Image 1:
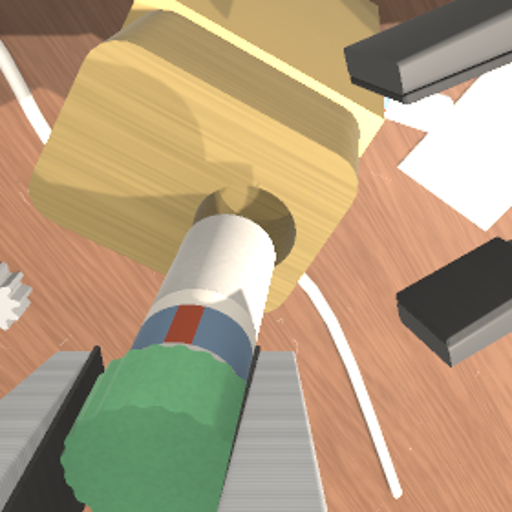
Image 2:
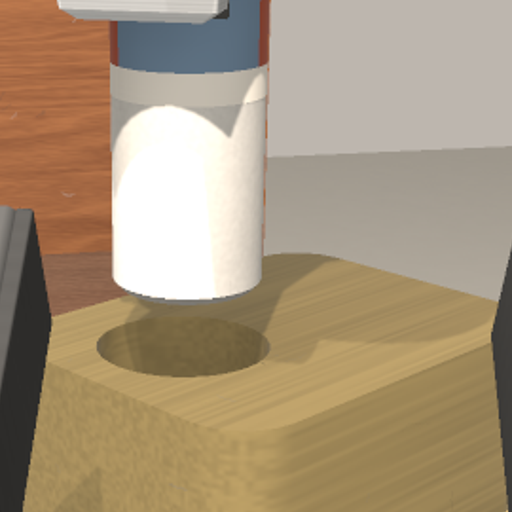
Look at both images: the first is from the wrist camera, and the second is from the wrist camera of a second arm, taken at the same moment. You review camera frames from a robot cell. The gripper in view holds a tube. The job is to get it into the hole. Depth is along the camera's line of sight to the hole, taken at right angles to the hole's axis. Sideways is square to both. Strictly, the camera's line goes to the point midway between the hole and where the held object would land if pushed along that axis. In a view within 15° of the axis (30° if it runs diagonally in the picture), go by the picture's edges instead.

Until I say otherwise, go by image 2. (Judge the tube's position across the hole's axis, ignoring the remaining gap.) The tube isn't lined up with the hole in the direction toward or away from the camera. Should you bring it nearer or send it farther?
Nearer
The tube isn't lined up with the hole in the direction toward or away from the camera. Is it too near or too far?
Too far
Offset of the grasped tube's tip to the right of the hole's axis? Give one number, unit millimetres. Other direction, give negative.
+0.4
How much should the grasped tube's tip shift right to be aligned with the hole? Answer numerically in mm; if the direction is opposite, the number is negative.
-0.4
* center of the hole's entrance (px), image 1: (244, 230)
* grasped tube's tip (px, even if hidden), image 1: (229, 251)
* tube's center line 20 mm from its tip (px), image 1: (205, 321)
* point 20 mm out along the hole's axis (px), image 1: (223, 292)
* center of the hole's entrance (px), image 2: (183, 344)
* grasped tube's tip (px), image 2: (187, 283)
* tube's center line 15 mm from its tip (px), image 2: (188, 162)
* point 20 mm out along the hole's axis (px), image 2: (184, 185)
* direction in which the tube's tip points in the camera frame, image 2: [0.00, 0.94, 0.35]
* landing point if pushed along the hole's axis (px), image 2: (186, 340)
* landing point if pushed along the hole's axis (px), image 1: (237, 230)
